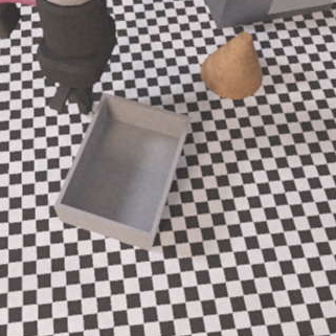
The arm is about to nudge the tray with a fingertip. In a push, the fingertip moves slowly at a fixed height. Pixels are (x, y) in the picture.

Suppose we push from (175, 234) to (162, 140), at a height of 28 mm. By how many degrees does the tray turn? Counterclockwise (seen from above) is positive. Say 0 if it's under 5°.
13
